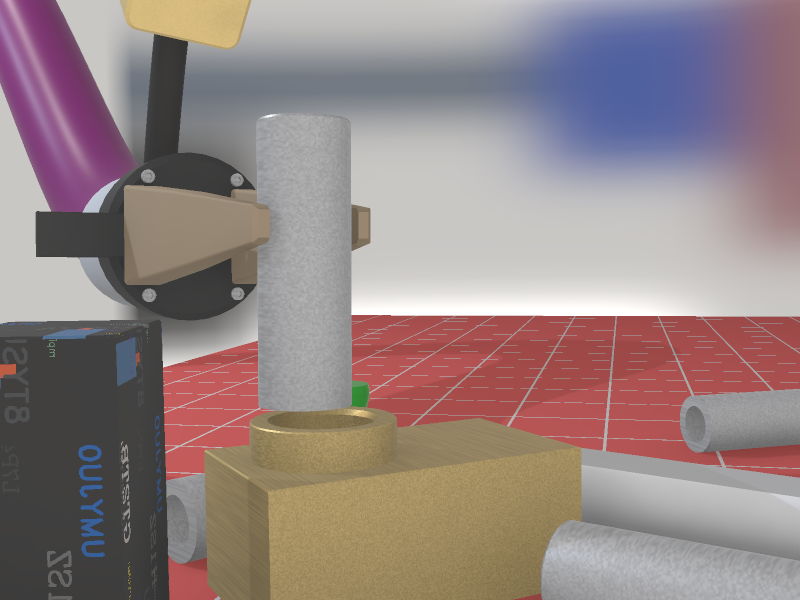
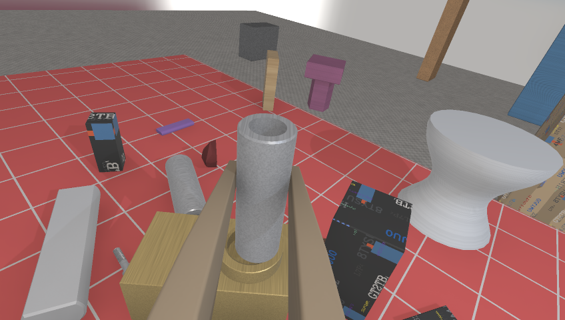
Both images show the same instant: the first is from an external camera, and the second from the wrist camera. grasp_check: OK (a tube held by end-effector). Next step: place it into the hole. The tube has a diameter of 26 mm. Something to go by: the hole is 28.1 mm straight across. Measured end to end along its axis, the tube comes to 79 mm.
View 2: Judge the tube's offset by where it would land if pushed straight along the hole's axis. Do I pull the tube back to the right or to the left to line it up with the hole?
left
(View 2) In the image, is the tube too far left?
No
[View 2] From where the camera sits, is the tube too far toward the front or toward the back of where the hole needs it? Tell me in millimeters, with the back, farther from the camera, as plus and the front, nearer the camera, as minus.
-3.3 mm
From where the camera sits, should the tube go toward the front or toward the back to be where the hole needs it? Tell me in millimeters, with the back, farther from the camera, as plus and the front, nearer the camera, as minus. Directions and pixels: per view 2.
+3.3 mm
